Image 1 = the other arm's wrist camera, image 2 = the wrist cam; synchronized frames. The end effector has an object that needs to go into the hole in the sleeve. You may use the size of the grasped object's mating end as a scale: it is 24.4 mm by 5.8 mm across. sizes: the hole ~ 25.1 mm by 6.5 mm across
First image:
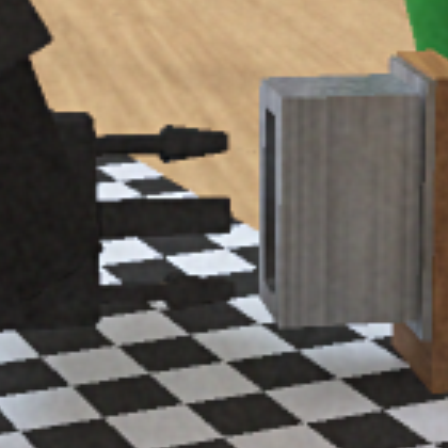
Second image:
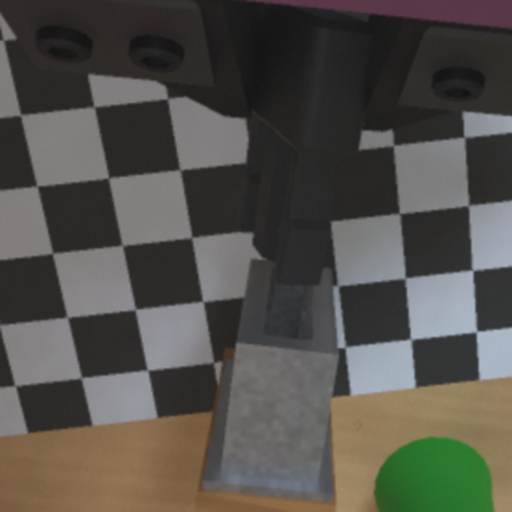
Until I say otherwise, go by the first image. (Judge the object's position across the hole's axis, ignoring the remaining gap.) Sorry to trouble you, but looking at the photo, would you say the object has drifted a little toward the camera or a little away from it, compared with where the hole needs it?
toward

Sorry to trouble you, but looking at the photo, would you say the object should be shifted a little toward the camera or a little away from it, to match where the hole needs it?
away

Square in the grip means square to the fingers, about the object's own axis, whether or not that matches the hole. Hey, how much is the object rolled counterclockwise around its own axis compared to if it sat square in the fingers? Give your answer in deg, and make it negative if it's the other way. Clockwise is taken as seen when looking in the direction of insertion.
19

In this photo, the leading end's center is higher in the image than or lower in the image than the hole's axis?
Lower

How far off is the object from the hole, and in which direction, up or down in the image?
1.8 mm down

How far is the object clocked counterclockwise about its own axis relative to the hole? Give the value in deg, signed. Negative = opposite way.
18
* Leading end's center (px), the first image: (227, 215)
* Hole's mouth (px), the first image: (269, 200)
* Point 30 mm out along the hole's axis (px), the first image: (51, 209)
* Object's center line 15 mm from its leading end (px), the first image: (117, 218)
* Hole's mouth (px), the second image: (289, 301)
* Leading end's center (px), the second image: (275, 254)
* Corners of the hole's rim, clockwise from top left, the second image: (270, 267), (311, 273), (313, 341), (263, 335)
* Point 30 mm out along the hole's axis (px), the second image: (319, 91)
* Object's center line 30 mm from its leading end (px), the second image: (306, 38)
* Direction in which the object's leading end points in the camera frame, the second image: [-0.16, 0.93, 0.33]
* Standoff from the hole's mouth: 0.64 cm
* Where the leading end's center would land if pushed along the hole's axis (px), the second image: (270, 296)
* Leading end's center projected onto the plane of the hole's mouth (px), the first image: (274, 213)
